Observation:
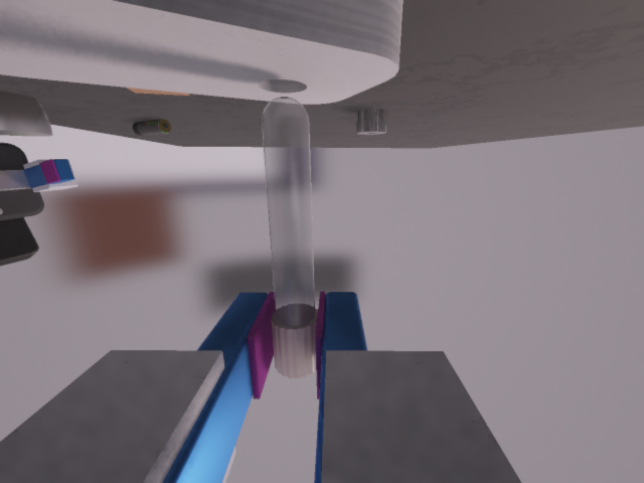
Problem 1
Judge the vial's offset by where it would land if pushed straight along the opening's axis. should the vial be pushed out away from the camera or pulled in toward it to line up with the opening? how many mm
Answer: pushed out away from the camera, 3.9 mm
